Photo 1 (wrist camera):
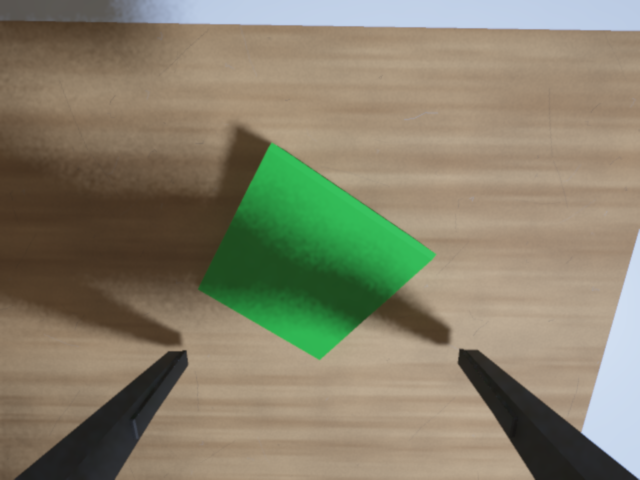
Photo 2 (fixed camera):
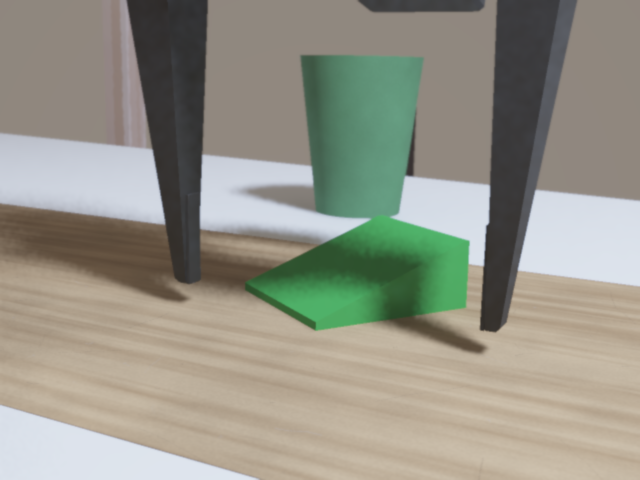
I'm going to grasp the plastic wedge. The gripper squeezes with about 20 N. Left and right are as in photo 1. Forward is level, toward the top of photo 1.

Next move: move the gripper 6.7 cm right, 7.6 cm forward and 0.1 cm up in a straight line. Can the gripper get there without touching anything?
No
